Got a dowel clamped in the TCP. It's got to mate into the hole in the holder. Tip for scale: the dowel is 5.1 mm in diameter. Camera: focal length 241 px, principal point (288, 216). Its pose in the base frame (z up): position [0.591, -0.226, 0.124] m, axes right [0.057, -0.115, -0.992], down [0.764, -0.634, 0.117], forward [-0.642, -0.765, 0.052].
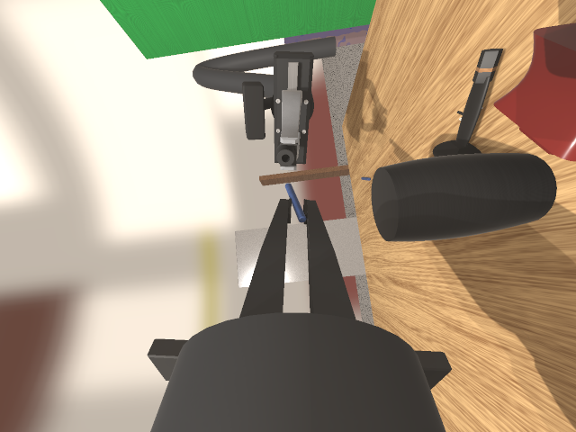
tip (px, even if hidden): (288, 185)
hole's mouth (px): (285, 158)
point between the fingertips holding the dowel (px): (297, 203)
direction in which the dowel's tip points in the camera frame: [-0.21, -0.61, 0.76]
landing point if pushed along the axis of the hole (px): (289, 171)
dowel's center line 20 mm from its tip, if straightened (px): (287, 200)
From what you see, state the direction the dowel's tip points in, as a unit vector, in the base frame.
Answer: [-0.97, -0.17, 0.18]
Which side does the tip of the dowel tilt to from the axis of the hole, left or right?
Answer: left
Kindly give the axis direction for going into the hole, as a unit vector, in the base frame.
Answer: [-0.97, -0.23, -0.06]
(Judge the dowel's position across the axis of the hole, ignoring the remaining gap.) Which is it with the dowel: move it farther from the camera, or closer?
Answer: Move it closer to the camera, 11.7 mm.
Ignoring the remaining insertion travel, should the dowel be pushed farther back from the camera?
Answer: No.
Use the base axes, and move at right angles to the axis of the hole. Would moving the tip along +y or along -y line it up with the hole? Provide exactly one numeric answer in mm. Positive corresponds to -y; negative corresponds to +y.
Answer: -11.8
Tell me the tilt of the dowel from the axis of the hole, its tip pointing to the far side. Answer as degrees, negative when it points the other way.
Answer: 0
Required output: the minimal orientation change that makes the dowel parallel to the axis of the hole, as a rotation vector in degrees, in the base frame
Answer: [3, -14, 3]
